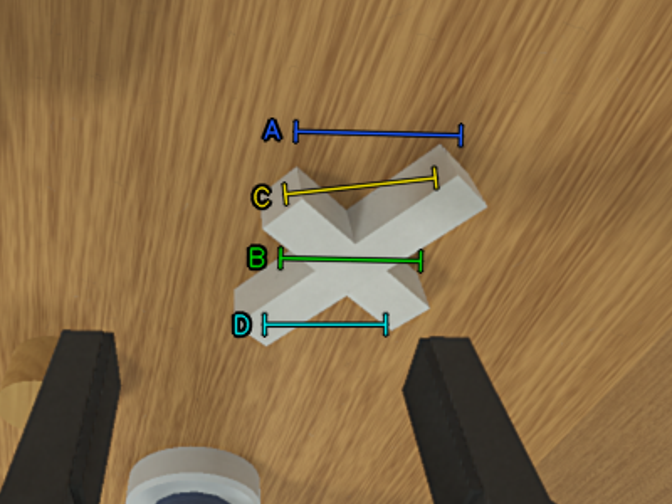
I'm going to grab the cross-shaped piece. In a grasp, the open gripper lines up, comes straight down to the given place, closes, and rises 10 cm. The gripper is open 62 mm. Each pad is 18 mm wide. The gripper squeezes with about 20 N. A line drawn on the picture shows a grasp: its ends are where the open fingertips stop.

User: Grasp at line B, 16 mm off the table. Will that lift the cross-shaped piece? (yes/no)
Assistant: yes
